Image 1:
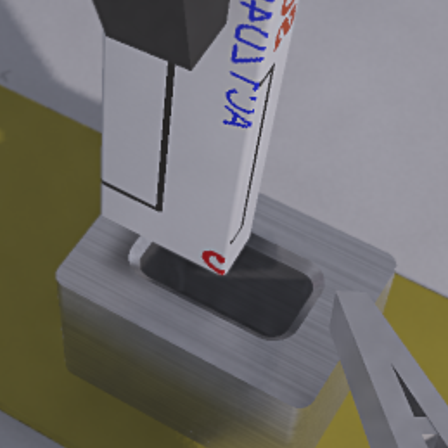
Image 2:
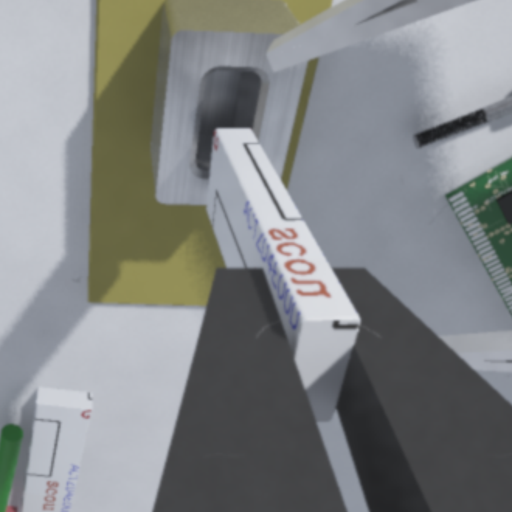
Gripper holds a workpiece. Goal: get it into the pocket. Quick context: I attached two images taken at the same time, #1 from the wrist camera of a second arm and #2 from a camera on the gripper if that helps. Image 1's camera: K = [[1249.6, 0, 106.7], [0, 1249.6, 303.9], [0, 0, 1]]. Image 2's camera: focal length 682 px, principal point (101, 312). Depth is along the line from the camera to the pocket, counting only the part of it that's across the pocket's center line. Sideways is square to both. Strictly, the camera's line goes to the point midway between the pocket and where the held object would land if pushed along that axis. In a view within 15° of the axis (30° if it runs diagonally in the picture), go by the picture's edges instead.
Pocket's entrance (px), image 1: (225, 269)
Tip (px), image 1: (174, 224)
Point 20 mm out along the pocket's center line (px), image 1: (234, 174)
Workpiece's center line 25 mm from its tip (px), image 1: (187, 106)
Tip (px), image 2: (228, 171)
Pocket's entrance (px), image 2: (227, 126)
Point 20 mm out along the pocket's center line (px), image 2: (242, 172)
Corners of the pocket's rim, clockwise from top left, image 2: (208, 72), (265, 74), (245, 174), (194, 173)
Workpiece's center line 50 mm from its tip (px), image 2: (289, 310)
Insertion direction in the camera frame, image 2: [0.00, -0.64, 0.77]
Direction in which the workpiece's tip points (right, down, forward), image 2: [-0.04, -0.59, 0.81]
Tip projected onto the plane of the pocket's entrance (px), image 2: (224, 159)
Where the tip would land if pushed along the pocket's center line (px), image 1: (174, 247)
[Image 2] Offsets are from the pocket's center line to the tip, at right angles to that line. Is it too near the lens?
No
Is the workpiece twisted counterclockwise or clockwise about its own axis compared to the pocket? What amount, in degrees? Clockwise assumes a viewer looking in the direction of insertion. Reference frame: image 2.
Counterclockwise, 2°
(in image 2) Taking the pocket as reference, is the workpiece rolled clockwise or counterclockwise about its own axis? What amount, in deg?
Counterclockwise, 2°
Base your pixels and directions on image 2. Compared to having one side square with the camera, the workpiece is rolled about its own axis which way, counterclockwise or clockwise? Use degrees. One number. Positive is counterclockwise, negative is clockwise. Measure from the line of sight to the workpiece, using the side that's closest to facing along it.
-27
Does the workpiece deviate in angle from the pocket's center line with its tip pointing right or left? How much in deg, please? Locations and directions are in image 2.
Left, 3°
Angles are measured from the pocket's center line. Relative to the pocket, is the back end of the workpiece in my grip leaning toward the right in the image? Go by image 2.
Yes
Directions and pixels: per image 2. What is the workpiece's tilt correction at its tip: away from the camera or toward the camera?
The tip needs 3° toward the camera.
